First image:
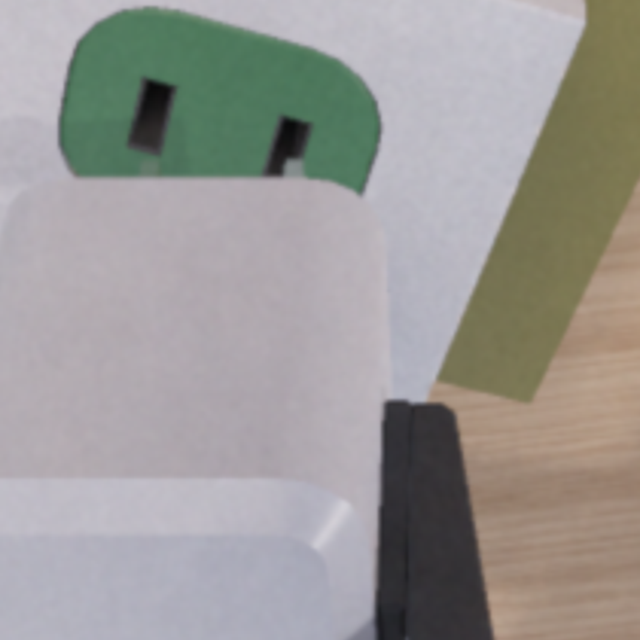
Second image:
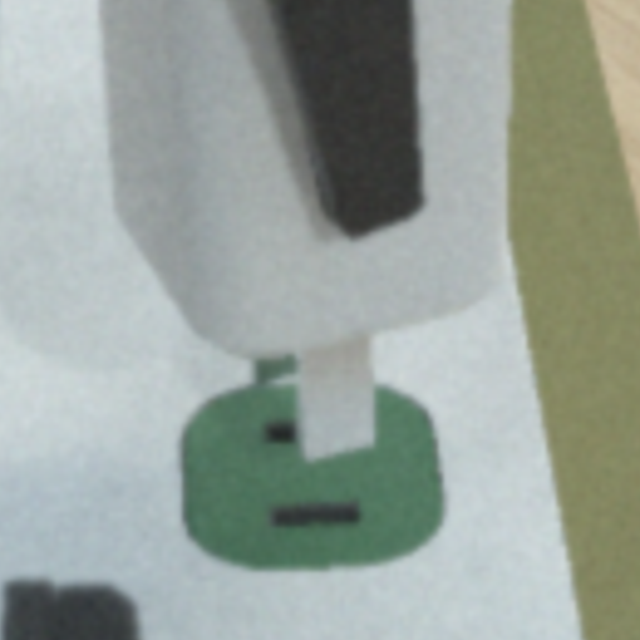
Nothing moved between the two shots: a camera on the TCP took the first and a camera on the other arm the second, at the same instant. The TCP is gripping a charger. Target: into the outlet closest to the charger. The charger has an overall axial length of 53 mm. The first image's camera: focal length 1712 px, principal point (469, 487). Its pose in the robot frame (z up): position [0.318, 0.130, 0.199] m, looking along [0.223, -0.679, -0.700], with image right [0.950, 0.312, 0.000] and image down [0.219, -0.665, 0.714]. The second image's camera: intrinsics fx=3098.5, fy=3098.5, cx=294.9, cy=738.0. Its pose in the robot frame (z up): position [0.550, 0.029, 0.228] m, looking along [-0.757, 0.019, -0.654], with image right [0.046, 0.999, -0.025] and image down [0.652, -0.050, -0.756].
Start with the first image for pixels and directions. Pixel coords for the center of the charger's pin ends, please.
(226, 186)
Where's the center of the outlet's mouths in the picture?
(219, 135)
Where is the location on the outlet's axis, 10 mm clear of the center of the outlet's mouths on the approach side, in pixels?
(207, 200)
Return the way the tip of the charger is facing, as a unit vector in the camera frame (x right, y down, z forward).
[0.00, -0.71, 0.70]
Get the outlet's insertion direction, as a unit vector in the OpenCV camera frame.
[0.00, -0.71, 0.70]
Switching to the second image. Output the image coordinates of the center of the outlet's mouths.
(311, 471)
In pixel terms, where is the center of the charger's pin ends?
(310, 412)
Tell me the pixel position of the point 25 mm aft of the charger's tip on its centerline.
(303, 162)
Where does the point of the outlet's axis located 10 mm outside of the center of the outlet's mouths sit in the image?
(308, 378)
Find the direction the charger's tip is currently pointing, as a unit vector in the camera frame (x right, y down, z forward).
[0.03, 0.76, 0.65]
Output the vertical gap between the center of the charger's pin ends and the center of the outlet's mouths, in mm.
7 mm
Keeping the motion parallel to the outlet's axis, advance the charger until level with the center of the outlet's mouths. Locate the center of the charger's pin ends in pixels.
(312, 481)
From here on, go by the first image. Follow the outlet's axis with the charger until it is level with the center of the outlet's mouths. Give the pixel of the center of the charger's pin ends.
(234, 139)
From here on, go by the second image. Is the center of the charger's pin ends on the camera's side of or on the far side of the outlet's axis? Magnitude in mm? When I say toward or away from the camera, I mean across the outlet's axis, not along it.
Camera's side, 1 mm
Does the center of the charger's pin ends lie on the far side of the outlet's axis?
No
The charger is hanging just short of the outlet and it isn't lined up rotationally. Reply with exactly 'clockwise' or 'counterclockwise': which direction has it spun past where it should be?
counterclockwise
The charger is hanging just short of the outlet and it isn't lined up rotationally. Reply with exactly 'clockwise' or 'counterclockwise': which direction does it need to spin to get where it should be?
clockwise
